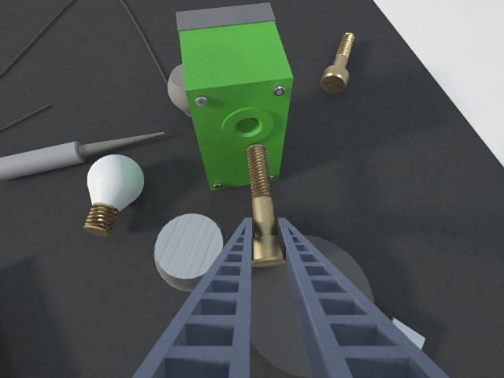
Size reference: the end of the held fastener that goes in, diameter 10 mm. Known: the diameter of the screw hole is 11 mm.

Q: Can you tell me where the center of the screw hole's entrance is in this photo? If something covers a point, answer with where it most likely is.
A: (248, 127)
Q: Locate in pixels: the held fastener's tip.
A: (256, 148)
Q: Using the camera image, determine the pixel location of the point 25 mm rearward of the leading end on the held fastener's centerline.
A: (261, 195)
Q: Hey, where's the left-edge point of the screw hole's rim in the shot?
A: (236, 130)
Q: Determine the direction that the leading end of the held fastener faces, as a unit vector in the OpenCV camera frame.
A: [-0.09, -0.92, 0.39]
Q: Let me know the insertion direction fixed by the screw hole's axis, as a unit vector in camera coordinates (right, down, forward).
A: [-0.18, -0.86, 0.47]
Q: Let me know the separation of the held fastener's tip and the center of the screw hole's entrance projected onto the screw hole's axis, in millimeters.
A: 3.0 mm
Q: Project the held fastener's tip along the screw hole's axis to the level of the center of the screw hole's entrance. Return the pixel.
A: (255, 144)
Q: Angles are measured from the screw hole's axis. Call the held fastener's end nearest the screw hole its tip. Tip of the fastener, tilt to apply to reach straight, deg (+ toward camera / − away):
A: -5.1°
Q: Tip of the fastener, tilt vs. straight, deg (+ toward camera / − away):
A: 5.1°
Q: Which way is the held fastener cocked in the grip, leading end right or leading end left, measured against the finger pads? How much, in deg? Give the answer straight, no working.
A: Left, 5.4°
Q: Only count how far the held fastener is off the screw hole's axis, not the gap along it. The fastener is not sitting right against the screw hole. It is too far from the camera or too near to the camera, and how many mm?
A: Too far from the camera, by 13.8 mm.
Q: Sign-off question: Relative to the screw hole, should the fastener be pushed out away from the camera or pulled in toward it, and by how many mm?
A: In toward the camera, 13.8 mm
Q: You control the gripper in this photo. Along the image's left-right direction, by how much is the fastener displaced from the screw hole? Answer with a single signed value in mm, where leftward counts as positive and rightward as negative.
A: -1.6 mm
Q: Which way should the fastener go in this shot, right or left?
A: It should go left.
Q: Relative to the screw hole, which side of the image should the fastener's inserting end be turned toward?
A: Left
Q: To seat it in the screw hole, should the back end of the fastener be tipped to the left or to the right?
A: right
